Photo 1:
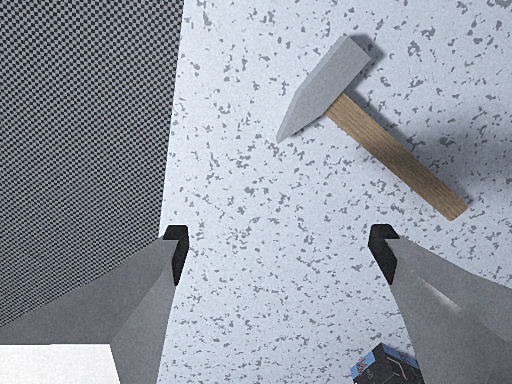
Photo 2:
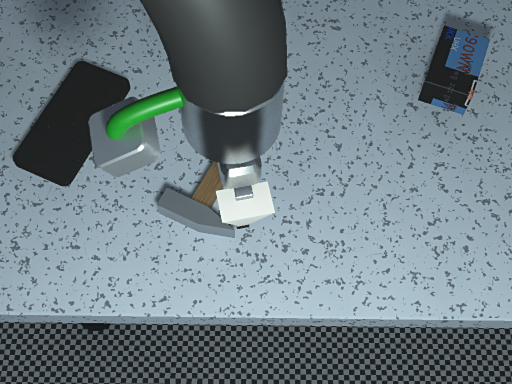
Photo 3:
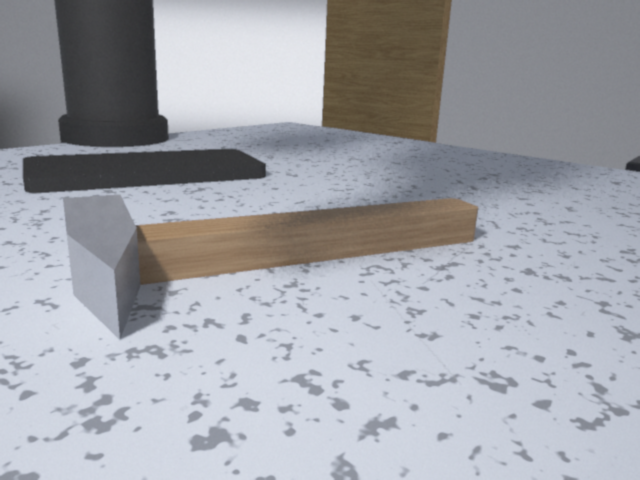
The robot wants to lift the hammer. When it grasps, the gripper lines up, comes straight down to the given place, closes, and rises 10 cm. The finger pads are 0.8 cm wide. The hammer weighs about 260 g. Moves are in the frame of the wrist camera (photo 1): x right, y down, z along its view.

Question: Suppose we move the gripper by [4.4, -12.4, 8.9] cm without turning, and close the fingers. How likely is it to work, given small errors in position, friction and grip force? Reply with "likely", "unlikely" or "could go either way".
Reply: unlikely
